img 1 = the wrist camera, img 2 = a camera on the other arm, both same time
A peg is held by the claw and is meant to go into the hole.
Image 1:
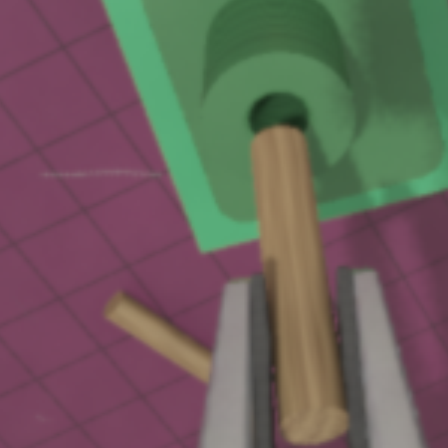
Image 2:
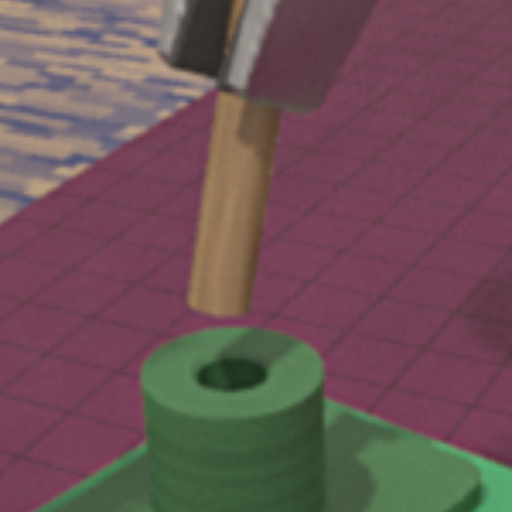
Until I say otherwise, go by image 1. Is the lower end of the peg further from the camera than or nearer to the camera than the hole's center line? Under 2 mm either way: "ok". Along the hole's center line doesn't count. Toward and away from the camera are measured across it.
ok
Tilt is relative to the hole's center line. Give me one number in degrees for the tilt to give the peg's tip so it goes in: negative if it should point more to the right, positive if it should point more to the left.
-2°
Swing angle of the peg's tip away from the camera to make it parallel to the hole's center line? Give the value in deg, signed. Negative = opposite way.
15
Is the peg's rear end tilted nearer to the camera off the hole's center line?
no
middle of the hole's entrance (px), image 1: (279, 121)
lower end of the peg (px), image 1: (278, 146)
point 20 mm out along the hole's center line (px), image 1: (285, 212)
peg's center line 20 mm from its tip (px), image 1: (296, 282)
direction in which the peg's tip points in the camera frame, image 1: [-0.17, -0.66, 0.73]
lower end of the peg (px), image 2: (219, 306)
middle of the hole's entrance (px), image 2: (231, 370)
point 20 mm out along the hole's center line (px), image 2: (224, 200)
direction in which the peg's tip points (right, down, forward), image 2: [-0.21, 0.96, 0.20]
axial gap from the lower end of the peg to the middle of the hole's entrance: 8.4 mm
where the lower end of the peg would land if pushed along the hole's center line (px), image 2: (222, 376)
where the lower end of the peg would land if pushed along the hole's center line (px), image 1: (276, 112)
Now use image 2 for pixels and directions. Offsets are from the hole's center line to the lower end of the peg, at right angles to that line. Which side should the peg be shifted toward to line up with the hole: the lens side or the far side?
the far side
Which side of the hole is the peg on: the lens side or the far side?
the lens side
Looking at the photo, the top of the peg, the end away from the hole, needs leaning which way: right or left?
left
